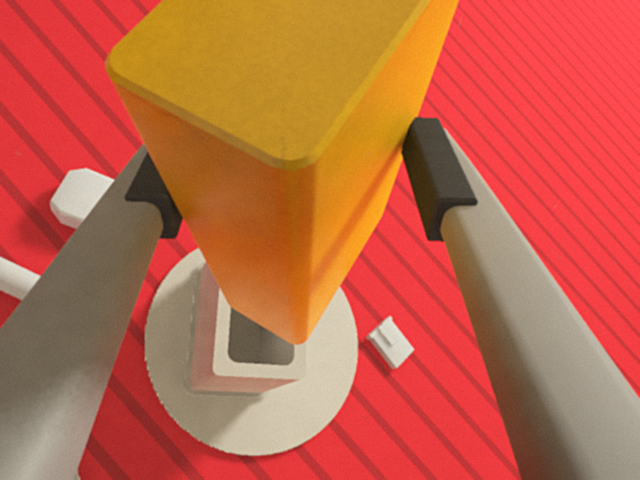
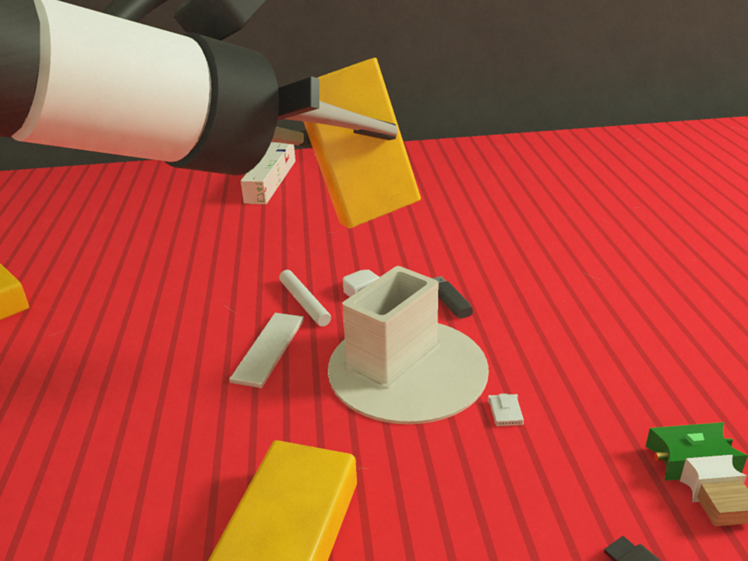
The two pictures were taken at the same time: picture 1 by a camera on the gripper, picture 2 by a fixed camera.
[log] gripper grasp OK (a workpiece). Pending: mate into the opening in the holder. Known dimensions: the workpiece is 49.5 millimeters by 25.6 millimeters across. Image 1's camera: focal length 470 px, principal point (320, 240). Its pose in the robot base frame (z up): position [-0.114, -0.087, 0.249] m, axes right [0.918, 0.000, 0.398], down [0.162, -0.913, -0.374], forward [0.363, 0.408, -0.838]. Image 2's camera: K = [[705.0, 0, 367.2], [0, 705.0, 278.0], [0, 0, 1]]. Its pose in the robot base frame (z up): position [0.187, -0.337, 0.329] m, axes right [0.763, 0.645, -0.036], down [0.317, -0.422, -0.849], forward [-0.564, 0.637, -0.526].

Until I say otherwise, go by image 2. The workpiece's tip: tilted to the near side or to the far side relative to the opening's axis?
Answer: Near side
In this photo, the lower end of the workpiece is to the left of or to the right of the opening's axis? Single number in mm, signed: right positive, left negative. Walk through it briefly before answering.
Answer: Tip at (380, 211), opening at (391, 292)
Gap along the axis ≈ 59.2 mm
Pushed straight in, it lands at (382, 291)
Its miss has a component of 8.7 px left
Scale that way ≈ 1.5 px/mm
Offset = 8.7 / 1.5 = 5.8 mm
Answer: -5.8
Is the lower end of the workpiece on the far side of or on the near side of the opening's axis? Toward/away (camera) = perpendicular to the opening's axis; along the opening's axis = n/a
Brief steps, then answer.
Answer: Image 2: tip at (380, 211), opening at (391, 292)
Image 1: tip at (308, 252), opening at (264, 299)
Let g be the gap along the axis, d the offset away from image 2's camera, and s the offset to the right in image 2
s ≈ -5.8 mm
In image 2 it looks 50.2 mm out along the axis: 0.84 g + 0.54 d = 50.2
In image 1 it looks -1.6 mm across the axis (down is positive): -0.99 d + 0.12 s = -1.6
Solving: g = 59.2 mm, d = 0.9 mm
Answer: Far side
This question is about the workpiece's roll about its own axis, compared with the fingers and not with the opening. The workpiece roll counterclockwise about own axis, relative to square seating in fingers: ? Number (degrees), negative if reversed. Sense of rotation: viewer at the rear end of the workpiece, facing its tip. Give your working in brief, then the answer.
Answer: Across its tip, its midline runs from (344, 225) to (414, 197)
Square in the fingers, that would run from (355, 226) to (403, 197)
So it's rolled about 31° clockwise
Answer: -31
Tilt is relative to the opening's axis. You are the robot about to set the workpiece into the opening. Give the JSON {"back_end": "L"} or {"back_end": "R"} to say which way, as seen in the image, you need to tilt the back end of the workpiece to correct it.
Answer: {"back_end": "R"}
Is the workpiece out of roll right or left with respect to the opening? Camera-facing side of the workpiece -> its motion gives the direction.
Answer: Left
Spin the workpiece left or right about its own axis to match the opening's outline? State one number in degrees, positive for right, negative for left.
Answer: 31
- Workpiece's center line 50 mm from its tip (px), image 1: (311, 154)
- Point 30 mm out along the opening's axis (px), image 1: (290, 276)
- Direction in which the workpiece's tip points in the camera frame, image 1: [-0.04, 0.40, 0.92]
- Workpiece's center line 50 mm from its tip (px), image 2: (354, 134)
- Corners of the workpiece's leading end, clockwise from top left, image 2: (340, 223), (408, 196), (421, 199), (349, 228)
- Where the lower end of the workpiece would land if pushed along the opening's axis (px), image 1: (251, 305)
